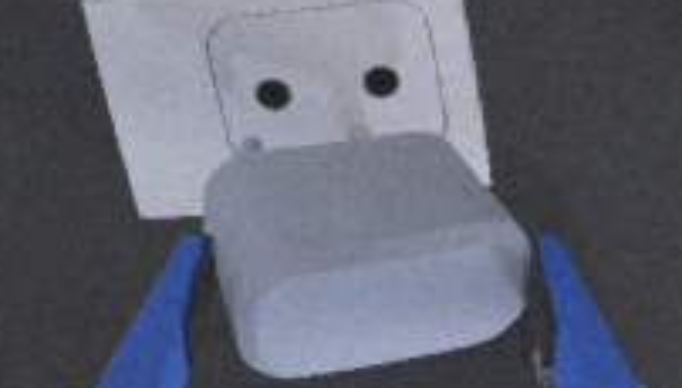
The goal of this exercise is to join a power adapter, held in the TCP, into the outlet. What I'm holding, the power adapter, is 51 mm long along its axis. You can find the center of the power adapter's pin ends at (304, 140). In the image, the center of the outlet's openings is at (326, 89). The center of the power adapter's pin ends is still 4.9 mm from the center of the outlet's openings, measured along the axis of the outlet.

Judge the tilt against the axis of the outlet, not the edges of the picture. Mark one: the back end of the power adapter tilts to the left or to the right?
right
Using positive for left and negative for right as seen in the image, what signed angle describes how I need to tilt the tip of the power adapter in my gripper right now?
-19°
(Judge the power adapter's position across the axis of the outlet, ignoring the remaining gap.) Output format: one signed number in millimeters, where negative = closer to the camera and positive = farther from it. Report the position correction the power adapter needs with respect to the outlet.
-9
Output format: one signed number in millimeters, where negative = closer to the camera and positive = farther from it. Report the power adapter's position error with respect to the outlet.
9
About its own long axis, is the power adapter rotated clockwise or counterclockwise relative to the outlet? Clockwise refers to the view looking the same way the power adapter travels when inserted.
clockwise
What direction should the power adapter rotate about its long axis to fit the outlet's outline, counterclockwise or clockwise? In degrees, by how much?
10 deg counterclockwise
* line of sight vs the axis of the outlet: 26 deg
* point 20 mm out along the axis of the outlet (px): (314, 142)
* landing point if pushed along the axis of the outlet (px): (307, 127)
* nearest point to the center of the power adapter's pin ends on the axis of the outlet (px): (324, 101)
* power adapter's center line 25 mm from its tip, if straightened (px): (285, 215)
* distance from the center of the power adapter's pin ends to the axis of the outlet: 0.009 m
